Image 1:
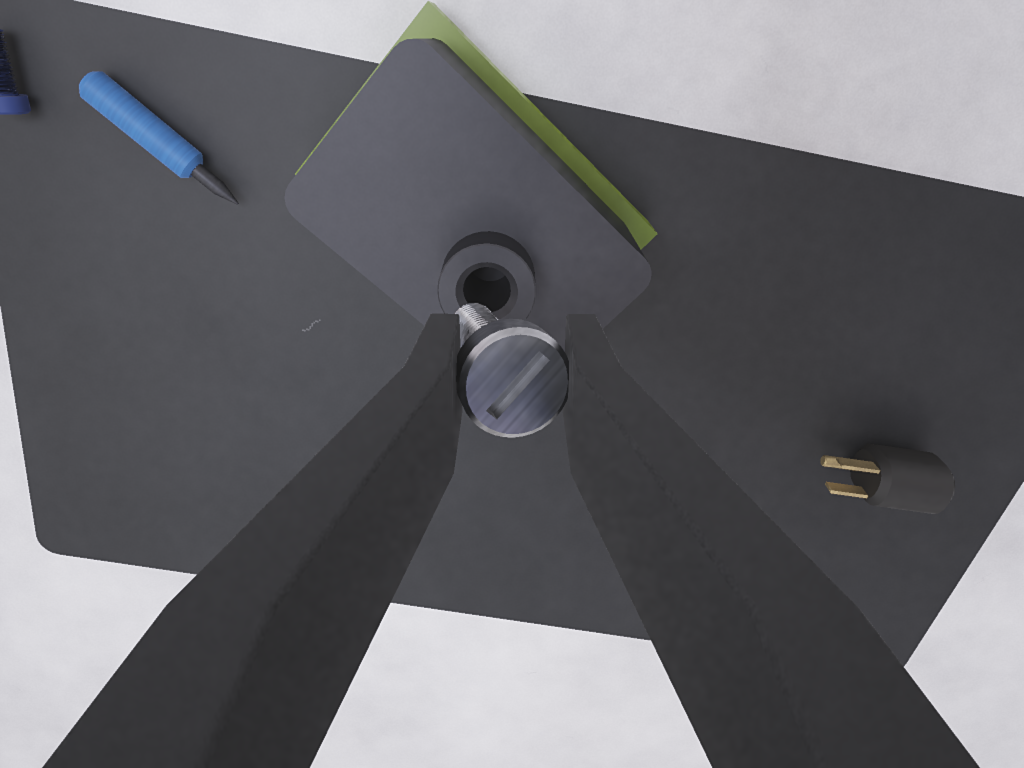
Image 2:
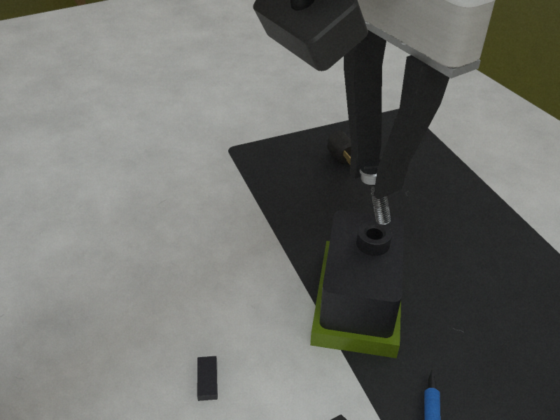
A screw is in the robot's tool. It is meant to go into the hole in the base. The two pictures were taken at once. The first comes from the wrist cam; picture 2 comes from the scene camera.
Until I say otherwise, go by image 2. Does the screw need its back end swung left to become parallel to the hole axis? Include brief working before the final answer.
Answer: Leading end at (383, 220)
50 mm back along its center line: (374, 168)
If it were straight, that would be at (392, 171)
The difference has a component of 17.9 px left
At about 1.36 px/mm, that's 17.9 / 1.36 = 13.2 mm
Its back end leans asin(13.2 / 50) = 15° that way, so its leading end points right
=> no
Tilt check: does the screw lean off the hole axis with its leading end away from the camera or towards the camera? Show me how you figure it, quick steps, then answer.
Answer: Leading end at (383, 220)
50 mm back along its center line: (374, 168)
If it were straight, that would be at (392, 171)
The difference has a component of 2.2 px away from the camera
At about 0.82 px/mm, that's 2.2 / 0.82 = 2.7 mm
Its back end leans asin(2.7 / 50) = 3° that way, so its leading end points towards the camera
=> towards
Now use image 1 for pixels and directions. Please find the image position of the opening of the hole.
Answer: (486, 292)
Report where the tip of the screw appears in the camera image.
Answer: (472, 324)
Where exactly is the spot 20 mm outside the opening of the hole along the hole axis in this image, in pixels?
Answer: (483, 319)
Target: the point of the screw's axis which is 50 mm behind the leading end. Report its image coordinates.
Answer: (516, 383)
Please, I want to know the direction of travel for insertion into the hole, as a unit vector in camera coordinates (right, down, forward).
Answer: [0.01, -0.45, 0.89]
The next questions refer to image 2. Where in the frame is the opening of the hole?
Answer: (374, 232)
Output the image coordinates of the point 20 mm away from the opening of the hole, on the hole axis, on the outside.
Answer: (377, 214)
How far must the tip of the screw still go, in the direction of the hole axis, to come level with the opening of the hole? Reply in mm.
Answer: 13.5 mm
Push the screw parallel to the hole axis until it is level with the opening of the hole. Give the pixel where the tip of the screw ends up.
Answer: (381, 232)
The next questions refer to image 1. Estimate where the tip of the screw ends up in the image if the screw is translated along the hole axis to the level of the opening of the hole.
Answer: (474, 306)
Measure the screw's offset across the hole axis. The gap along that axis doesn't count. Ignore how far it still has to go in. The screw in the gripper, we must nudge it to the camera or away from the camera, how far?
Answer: To the camera, 4.5 mm.
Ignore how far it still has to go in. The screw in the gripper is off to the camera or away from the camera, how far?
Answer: Away from the camera, 4.5 mm.
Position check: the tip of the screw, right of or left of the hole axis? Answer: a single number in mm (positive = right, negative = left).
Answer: -2.8
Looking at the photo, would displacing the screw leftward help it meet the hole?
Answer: No
